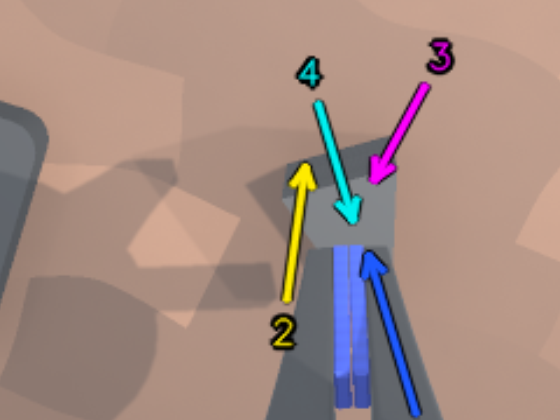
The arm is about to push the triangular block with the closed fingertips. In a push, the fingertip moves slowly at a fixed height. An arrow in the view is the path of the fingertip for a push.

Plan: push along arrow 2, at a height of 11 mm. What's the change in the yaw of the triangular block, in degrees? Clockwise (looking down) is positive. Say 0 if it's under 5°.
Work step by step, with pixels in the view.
The push goes from (286, 299) to (305, 167).
In the view, it goes mostly up.
The center of mass is at (355, 219).
The push's line passes left of the center of mass.
Pushing up, left of the center of mass, turns it clockwise.
Answer: 27
